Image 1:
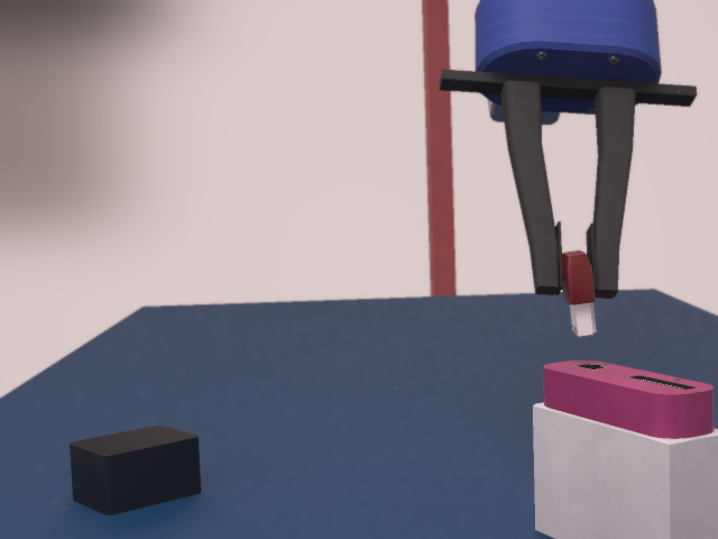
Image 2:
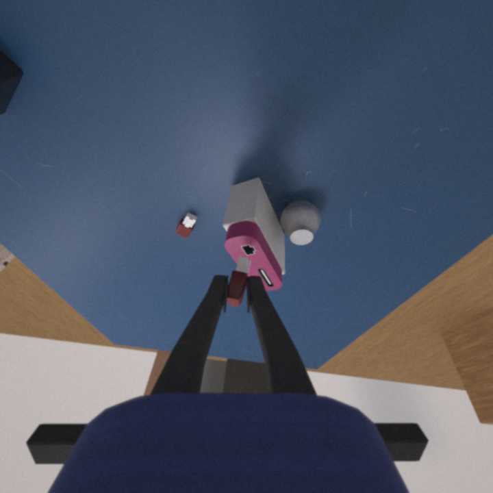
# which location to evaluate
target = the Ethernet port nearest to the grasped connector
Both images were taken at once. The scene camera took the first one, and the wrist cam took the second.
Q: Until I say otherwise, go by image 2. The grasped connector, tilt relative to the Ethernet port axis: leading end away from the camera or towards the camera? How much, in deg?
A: 3.1 degrees towards

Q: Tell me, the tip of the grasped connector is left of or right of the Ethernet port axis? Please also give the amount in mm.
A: 2.4 mm left

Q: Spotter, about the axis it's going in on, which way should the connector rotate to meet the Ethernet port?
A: Counterclockwise

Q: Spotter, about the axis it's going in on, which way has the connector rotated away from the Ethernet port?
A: Clockwise

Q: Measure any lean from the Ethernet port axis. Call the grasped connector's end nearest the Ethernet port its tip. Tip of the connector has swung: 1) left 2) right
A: 2

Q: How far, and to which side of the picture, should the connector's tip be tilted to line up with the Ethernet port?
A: 5.7° to the left

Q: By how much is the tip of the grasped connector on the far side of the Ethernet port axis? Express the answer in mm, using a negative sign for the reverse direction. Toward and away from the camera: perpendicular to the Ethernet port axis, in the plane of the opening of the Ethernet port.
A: -3.8

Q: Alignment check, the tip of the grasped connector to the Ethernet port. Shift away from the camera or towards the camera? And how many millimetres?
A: 3.8 mm away
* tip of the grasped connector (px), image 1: (582, 333)
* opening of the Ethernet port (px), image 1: (590, 366)
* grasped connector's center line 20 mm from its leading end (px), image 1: (578, 289)
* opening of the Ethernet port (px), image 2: (247, 250)
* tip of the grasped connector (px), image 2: (243, 260)
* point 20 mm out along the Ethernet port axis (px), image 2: (245, 269)
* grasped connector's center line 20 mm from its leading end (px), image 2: (238, 282)
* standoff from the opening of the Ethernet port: 14.6 mm
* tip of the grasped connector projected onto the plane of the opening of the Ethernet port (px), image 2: (245, 246)
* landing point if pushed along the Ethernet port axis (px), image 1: (583, 365)
